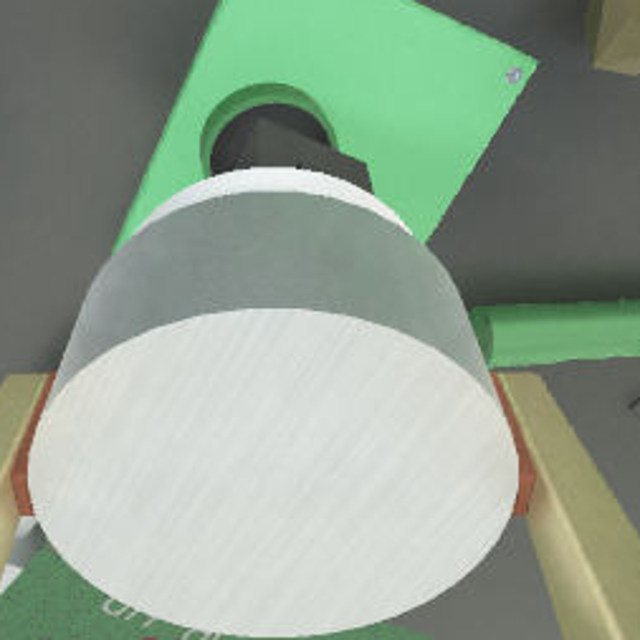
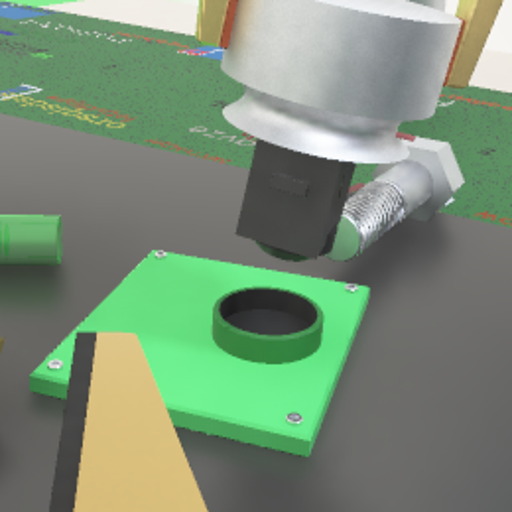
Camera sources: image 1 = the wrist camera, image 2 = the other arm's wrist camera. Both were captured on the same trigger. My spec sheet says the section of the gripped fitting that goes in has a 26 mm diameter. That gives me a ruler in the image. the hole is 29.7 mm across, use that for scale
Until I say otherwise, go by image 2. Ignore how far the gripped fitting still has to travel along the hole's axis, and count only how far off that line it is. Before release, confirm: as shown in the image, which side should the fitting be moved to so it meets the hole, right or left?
Left

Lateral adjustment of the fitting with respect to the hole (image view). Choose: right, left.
Left

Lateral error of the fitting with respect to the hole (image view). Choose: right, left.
Right

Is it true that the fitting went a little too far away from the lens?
No

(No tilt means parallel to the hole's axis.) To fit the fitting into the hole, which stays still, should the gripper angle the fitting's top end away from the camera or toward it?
Angle the top end 2 degrees toward the camera.

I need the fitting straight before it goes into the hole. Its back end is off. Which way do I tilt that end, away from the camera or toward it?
Toward the camera.

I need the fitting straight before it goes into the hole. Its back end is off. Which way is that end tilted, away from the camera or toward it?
Away from the camera.

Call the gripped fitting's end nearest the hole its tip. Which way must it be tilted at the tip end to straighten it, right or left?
right

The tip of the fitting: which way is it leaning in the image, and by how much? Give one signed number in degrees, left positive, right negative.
9°
